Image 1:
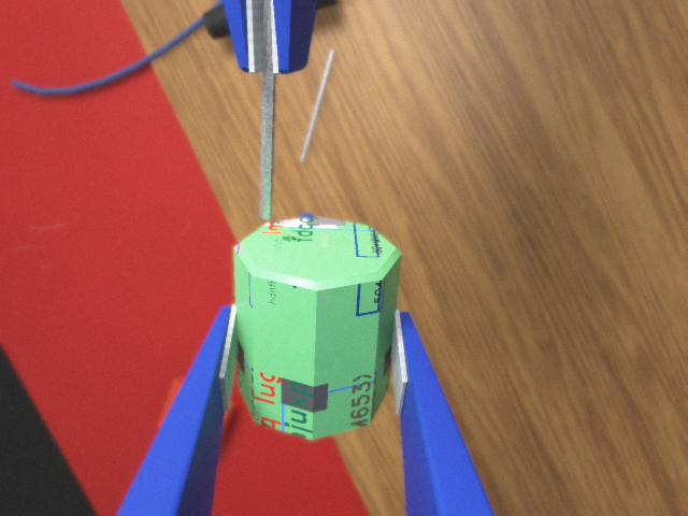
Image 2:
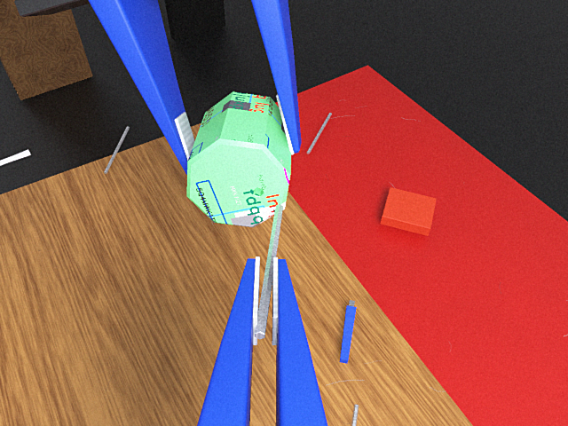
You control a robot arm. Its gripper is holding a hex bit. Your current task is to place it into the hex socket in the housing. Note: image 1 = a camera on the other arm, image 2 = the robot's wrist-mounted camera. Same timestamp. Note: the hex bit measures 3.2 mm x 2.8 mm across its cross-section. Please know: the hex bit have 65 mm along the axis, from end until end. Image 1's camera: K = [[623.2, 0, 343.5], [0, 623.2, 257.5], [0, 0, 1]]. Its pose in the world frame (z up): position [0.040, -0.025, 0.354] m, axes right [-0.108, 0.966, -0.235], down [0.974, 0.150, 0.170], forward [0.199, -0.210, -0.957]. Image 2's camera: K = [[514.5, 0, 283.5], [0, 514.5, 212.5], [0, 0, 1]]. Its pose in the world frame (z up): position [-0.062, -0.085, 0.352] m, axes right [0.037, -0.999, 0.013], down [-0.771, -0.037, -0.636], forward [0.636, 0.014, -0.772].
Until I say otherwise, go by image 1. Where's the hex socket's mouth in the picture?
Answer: [289, 237]
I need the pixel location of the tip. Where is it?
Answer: [265, 217]
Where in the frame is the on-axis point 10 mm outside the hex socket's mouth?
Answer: [290, 200]
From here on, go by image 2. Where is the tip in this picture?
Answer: [279, 207]
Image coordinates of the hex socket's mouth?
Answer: [258, 192]
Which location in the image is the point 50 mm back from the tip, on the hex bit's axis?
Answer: [265, 298]
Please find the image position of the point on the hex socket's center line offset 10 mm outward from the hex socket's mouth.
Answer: [256, 207]
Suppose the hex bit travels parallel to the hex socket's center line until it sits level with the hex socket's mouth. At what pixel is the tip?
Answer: [279, 203]
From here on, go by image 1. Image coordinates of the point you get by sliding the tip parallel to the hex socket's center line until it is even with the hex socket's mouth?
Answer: [265, 226]
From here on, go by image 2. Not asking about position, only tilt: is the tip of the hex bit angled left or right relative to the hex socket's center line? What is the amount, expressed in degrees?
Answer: right, 3 deg
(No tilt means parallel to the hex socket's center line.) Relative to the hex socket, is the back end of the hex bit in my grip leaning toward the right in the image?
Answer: No
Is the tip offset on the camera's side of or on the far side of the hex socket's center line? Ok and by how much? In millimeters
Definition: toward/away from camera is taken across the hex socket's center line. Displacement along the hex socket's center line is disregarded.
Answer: far side, 4.0 mm
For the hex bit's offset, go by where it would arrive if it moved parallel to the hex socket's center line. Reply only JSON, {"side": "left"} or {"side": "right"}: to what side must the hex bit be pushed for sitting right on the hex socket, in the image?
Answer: {"side": "left"}
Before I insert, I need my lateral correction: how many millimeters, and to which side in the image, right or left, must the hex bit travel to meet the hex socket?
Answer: 8.5 mm, left
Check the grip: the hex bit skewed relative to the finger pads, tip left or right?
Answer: right
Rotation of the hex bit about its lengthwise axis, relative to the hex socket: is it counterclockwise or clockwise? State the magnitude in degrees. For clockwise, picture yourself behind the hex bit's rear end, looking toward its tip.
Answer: Can't tell exactly from this view: probably between 33 deg clockwise and 0 deg. A closer look or another angle would help.
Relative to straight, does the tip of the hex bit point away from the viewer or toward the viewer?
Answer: away
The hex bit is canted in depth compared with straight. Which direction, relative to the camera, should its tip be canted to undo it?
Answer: Toward the camera
